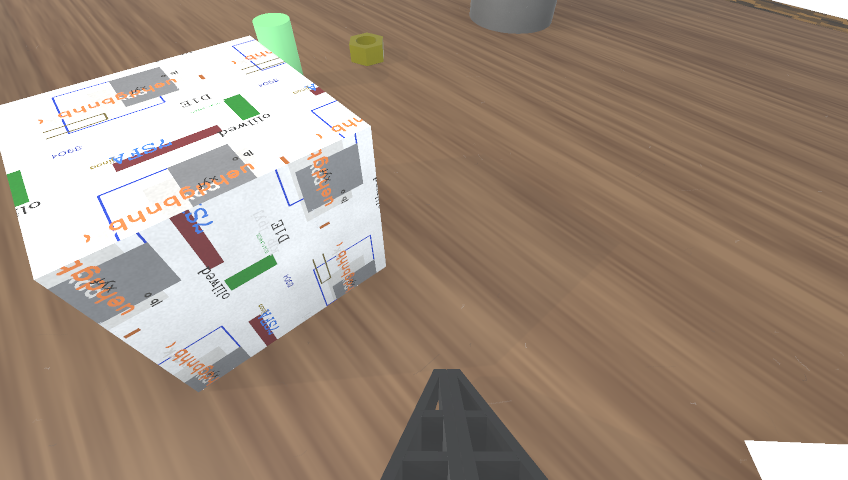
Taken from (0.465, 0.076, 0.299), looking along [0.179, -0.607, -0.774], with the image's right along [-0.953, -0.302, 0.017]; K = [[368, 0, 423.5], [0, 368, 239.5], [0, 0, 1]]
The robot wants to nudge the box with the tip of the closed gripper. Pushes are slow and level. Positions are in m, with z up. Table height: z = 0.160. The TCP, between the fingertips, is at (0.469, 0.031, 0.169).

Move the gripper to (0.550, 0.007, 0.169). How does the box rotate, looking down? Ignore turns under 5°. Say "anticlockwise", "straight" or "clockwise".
straight
